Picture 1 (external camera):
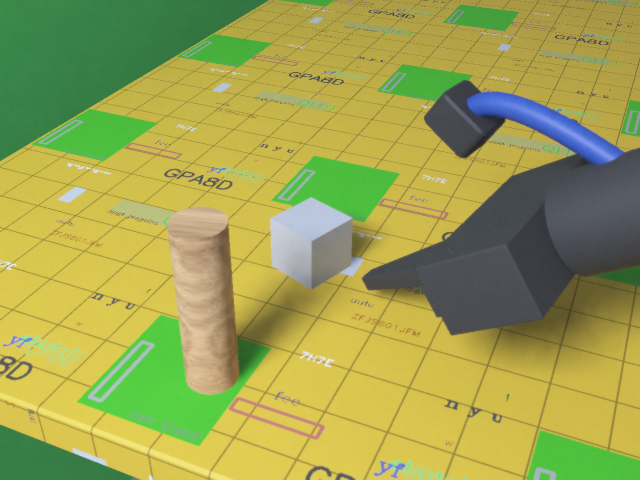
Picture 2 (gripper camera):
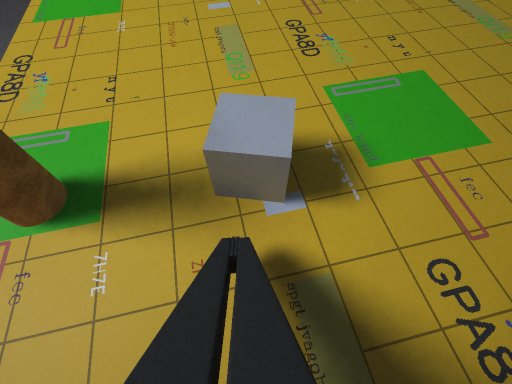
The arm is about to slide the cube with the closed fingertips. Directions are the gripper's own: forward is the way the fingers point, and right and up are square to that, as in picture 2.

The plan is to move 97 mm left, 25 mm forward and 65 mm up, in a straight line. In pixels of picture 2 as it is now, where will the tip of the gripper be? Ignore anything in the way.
(24, 102)

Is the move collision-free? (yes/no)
no

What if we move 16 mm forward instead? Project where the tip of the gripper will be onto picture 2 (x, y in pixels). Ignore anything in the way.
(238, 227)
